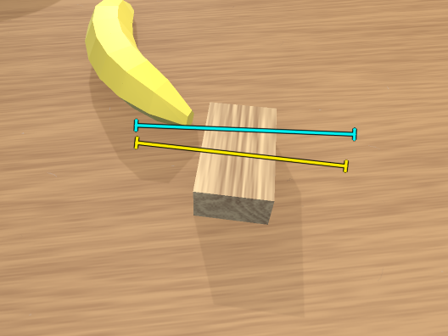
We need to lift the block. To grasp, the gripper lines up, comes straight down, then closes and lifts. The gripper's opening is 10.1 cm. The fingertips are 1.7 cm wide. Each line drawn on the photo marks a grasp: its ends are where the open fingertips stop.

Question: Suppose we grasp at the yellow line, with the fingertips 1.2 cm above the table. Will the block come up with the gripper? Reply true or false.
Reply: true
